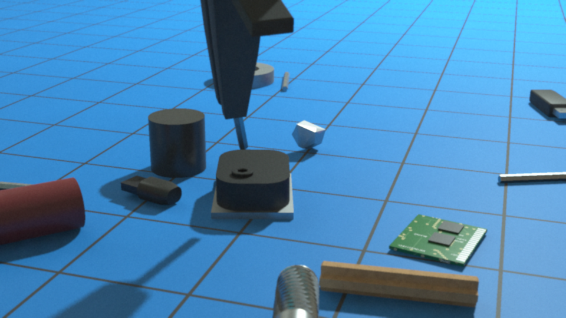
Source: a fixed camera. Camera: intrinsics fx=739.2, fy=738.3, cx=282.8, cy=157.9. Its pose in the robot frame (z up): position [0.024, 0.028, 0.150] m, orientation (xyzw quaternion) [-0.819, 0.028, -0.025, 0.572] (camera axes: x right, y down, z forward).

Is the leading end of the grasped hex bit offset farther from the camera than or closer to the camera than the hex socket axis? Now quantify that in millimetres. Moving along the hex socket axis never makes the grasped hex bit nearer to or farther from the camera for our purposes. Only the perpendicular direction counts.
closer, 0.1 mm

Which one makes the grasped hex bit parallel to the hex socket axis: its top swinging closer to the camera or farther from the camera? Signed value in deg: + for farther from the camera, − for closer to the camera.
27

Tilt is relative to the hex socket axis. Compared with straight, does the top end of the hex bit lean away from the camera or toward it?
toward

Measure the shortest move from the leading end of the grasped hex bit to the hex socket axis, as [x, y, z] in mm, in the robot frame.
[-0.7, 0.1, 0.0]

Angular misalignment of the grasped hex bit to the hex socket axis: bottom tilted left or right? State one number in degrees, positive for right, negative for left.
7

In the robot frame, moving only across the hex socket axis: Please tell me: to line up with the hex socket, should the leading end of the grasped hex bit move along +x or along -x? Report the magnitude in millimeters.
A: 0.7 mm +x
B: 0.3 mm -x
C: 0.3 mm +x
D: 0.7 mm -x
D

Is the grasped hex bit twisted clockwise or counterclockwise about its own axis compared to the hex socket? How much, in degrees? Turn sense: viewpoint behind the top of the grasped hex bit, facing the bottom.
Can't tell exactly from this view: probably between 0° and 47° counterclockwise. A closer look or another angle would help.

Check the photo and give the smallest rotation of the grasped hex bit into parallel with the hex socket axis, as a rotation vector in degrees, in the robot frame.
[-27, 8, 0]

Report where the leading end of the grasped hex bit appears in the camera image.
(243, 147)

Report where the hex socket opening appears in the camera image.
(242, 170)

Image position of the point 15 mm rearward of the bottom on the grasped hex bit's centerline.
(239, 125)

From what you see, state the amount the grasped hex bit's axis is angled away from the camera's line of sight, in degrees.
44°

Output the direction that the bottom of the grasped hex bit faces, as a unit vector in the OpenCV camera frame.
[0.09, 0.67, 0.74]

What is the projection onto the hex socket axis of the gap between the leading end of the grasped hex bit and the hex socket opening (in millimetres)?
12.1 mm

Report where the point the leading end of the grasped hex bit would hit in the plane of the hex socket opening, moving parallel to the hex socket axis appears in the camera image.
(243, 170)
